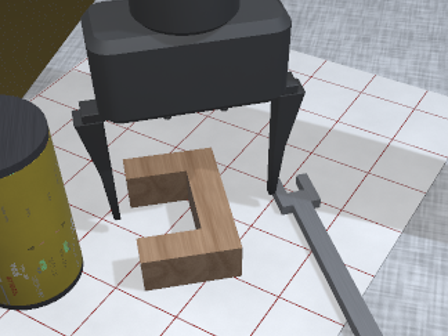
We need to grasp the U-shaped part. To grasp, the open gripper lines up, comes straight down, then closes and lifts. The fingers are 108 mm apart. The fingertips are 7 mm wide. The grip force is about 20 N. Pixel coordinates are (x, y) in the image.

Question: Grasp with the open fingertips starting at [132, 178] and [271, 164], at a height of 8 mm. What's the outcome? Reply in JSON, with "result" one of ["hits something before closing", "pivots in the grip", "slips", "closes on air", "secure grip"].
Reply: {"result": "hits something before closing"}
